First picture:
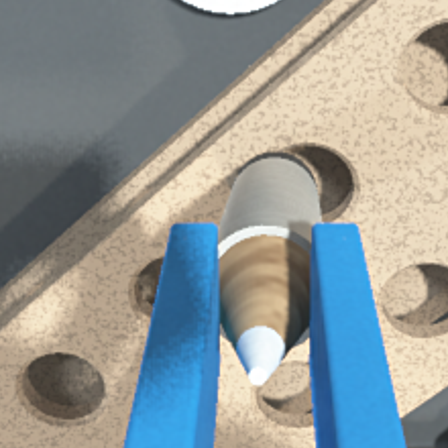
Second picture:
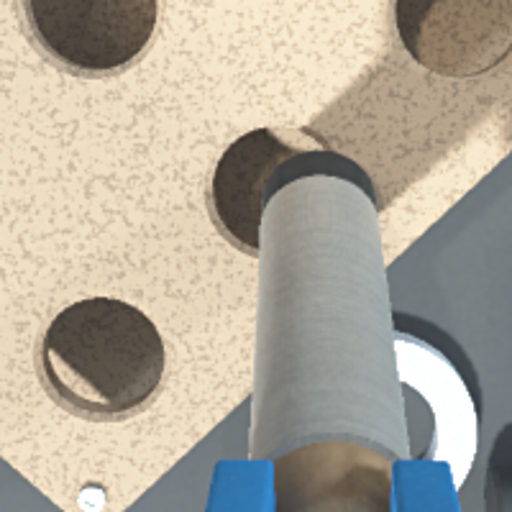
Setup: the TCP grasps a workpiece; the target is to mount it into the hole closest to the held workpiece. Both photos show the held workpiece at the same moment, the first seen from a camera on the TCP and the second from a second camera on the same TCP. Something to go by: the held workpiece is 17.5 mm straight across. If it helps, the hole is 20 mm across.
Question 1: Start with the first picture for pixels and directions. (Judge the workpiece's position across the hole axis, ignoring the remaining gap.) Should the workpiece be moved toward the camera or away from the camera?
away from the camera

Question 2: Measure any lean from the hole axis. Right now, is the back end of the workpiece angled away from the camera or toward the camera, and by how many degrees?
Toward the camera, 17 degrees

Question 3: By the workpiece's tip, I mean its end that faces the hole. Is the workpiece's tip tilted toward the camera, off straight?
No.

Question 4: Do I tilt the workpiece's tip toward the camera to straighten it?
Yes.

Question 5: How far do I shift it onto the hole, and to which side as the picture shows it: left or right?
6.7 mm to the right
